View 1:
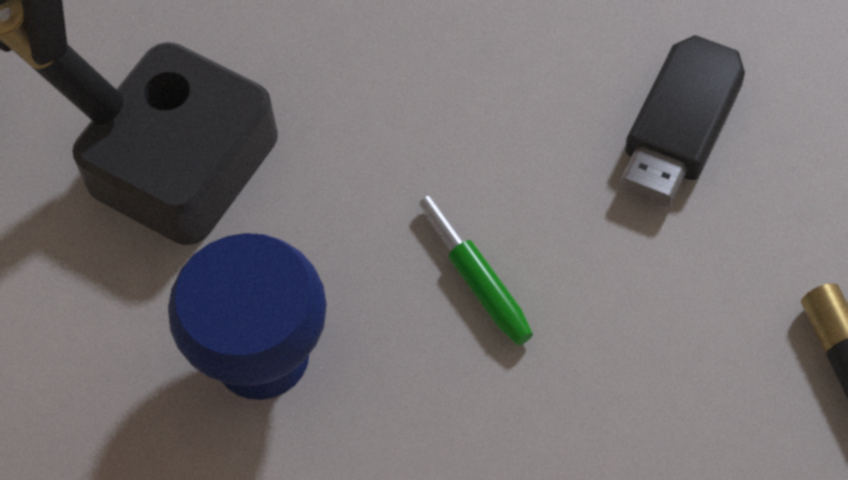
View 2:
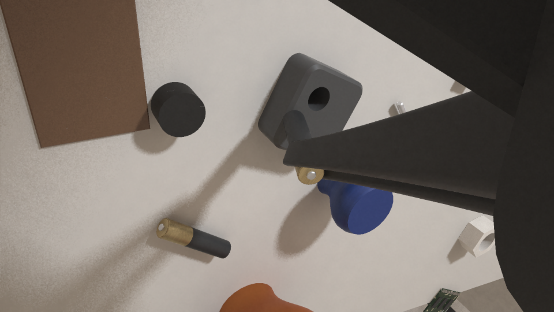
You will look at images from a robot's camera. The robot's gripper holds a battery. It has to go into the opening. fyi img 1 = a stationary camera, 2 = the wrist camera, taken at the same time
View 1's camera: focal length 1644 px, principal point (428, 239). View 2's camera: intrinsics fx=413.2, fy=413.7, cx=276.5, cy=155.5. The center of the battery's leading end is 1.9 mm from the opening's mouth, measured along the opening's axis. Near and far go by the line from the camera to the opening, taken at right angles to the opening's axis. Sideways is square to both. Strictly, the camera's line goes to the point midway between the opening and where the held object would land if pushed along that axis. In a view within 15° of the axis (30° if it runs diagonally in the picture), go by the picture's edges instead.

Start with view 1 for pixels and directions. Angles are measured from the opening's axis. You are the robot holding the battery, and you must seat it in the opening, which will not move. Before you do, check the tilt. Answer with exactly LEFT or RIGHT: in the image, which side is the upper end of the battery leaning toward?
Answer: LEFT

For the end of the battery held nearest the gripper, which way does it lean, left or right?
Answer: left

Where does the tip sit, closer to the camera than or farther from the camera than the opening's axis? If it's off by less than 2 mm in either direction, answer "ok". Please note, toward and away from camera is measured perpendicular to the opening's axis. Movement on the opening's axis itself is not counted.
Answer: ok

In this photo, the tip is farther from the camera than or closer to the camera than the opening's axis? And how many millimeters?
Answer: closer, 0.4 mm

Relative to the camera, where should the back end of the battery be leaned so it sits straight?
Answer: Toward the camera

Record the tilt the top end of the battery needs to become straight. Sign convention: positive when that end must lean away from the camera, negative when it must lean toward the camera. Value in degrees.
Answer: -8°
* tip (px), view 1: (107, 107)
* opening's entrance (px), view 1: (167, 91)
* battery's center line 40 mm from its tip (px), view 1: (16, 25)
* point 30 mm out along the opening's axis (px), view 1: (146, 25)
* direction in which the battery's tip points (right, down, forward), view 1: [0.40, 0.44, 0.81]
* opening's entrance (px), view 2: (319, 99)
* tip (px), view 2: (293, 119)
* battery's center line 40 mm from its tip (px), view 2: (309, 168)
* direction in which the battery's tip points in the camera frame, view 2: [-0.12, -0.54, 0.83]
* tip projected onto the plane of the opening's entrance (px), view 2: (291, 118)
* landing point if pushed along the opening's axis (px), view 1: (108, 111)
